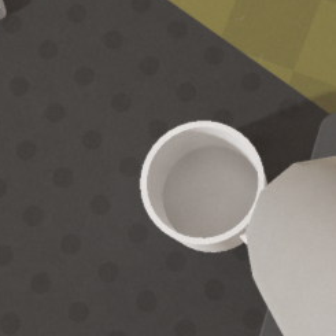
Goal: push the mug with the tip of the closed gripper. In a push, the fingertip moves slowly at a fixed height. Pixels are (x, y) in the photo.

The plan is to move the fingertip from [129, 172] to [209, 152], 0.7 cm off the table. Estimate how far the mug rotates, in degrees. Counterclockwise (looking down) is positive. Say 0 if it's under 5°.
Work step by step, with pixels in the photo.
In the photo, it goes mostly right.
The center of mass is at [215, 197]. Projected to the push's height, it's at [218, 201].
The push's line passes above the center of mass.
Pushing right, above the center of mass, turns it clockwise.
Answer: -30
